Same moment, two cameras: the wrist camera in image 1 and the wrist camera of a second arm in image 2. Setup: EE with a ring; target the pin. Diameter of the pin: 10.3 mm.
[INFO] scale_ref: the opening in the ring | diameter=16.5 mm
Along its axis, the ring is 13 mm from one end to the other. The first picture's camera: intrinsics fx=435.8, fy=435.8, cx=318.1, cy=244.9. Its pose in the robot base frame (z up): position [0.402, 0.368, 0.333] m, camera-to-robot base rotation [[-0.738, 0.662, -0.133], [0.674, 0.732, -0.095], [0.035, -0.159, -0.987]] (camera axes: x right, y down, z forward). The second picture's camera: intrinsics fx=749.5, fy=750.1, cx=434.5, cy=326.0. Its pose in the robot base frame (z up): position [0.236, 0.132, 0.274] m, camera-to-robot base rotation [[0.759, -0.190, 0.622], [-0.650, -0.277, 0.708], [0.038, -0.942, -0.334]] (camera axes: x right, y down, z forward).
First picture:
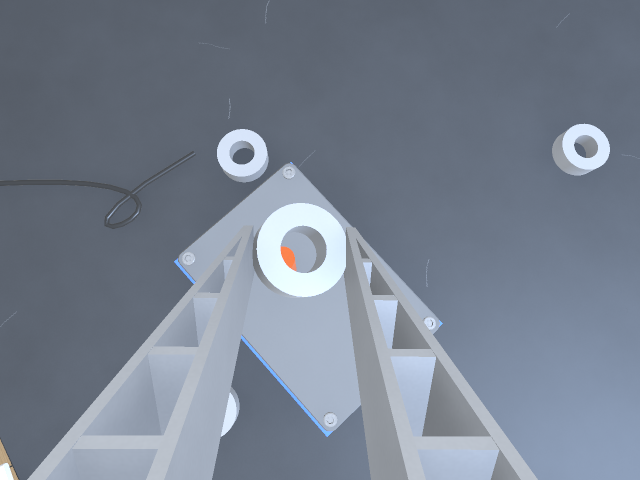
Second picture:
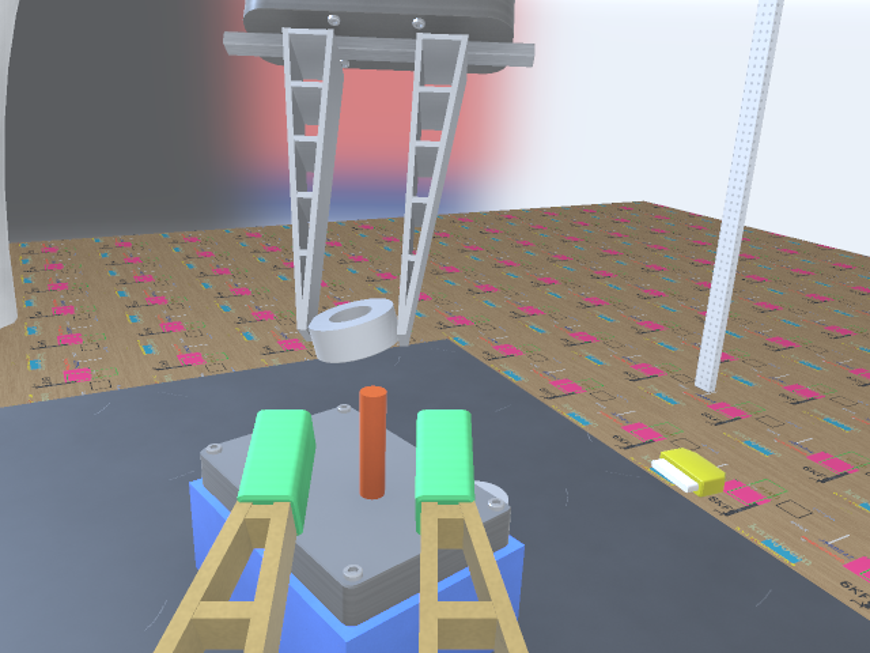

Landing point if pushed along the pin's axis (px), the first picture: (295, 260)
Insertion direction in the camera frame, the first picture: [-0.03, 0.16, 0.99]
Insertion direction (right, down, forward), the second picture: [-0.04, 0.94, 0.33]
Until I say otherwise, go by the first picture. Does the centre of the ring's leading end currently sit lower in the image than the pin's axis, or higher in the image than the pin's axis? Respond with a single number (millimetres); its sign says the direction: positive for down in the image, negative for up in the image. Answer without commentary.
1
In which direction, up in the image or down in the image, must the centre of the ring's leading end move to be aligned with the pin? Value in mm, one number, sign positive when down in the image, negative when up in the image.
-1
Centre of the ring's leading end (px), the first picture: (295, 253)
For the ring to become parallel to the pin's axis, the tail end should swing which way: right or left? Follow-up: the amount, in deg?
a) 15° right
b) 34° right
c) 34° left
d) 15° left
d
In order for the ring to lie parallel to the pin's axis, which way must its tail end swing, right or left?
Left
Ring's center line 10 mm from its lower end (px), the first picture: (302, 250)
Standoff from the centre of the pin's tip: 19 mm
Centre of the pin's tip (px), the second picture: (373, 391)
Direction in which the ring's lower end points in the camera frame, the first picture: [-0.29, 0.15, 0.95]
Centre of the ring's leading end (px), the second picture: (359, 345)
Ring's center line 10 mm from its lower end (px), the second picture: (352, 320)
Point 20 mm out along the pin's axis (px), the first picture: (279, 251)
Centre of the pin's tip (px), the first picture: (282, 258)
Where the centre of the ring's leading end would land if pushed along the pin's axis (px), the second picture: (358, 390)
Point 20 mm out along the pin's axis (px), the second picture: (373, 342)
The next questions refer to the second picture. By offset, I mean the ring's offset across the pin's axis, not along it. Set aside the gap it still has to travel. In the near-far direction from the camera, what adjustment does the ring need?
Move it nearer the camera.
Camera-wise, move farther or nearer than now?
Nearer
